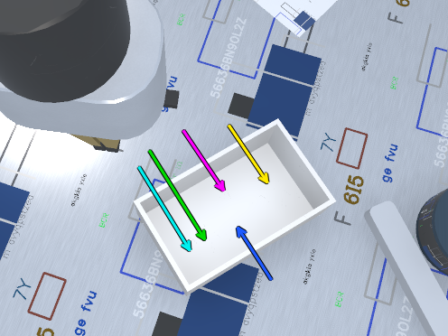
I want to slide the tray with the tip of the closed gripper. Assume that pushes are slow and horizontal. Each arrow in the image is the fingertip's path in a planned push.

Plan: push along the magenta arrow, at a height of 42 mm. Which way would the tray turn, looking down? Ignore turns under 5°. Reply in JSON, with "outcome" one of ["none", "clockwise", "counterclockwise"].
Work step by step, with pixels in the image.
The push goes from (183, 131) to (223, 189).
In the image, it goes mostly down.
The center of mass is at (231, 209). Projected to the push's height, it's at (234, 203).
The push's line passes through the center of mass.
Pushing down, through the center of mass, slides it with almost no turn.
Answer: {"outcome": "none"}
